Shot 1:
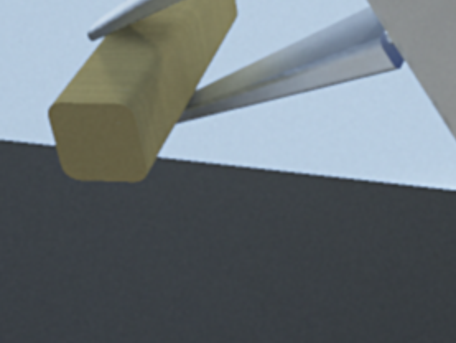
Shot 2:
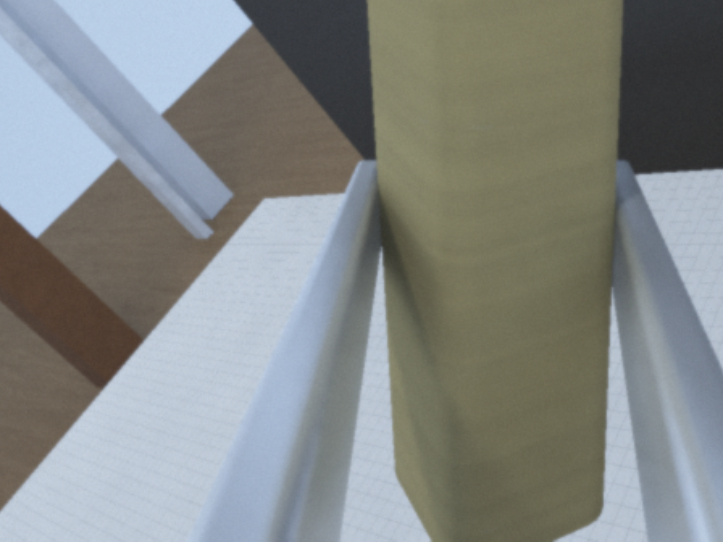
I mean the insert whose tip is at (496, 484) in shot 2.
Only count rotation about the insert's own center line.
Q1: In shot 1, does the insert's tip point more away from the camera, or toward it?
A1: toward
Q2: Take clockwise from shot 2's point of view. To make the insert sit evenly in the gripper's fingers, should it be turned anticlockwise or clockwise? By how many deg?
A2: clockwise, 27°
